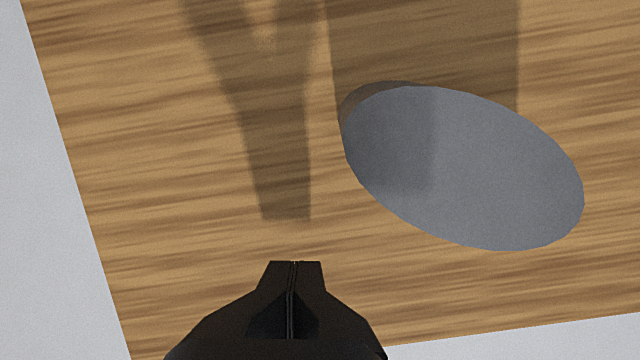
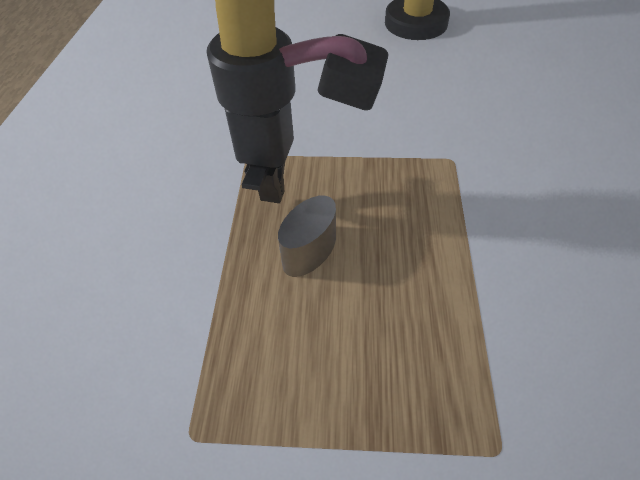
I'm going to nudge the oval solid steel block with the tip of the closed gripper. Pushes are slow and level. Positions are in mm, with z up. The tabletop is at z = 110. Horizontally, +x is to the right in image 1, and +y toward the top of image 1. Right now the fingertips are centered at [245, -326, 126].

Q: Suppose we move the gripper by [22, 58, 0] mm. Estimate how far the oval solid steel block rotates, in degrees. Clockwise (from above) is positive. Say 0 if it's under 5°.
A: 43
